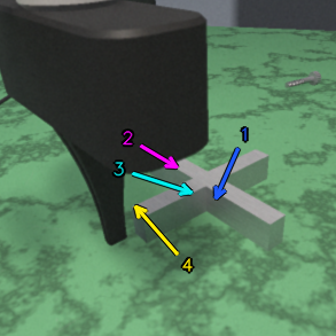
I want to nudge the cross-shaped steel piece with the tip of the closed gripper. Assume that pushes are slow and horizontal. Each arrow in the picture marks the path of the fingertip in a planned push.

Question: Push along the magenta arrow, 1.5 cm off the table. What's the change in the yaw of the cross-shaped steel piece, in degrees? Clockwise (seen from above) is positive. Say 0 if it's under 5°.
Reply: 0
